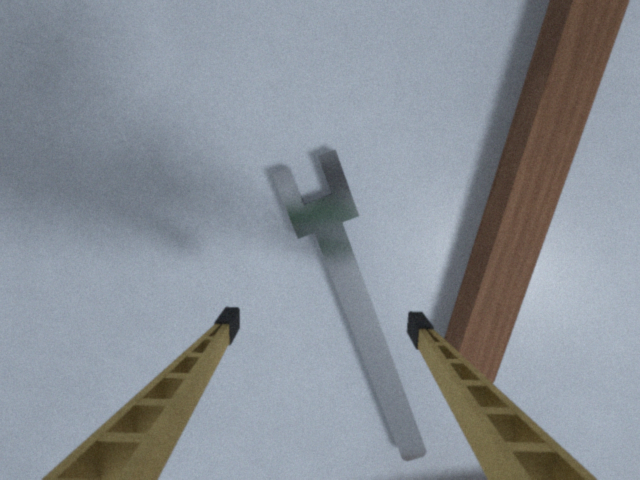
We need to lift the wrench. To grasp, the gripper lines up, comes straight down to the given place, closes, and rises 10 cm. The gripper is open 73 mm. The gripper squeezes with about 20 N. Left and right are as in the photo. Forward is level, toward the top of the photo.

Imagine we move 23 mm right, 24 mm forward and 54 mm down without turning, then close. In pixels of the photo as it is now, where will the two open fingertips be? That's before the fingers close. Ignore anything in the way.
(300, 239) and (425, 242)

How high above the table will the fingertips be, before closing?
8 mm

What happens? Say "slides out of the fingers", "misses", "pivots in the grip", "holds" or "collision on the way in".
collision on the way in

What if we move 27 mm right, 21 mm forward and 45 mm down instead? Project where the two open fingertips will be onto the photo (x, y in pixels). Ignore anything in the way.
(305, 247) and (436, 250)
